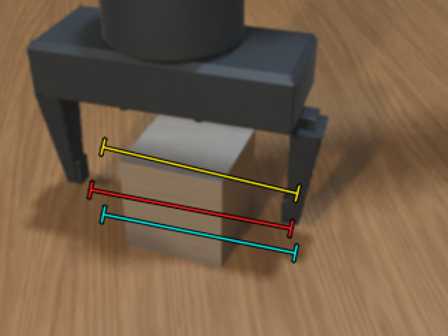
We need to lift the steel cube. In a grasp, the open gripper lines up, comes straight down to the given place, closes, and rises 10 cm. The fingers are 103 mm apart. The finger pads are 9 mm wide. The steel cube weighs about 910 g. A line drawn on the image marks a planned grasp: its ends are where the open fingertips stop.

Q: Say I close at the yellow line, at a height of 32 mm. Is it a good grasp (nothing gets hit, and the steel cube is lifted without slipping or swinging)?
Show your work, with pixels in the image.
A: Open fingertips: (102, 147) and (297, 193)
Way in: clear.
The fingers overlap it by 17 mm from their tips.
Width at the pads: 49 mm
Once gripped, the pads press on it head-on.
Weight: about 910 g
Center of mass: (191, 186), 4 mm horizontally from the middle of where it's gripped
The pads can hold that.
Answer: Yes.
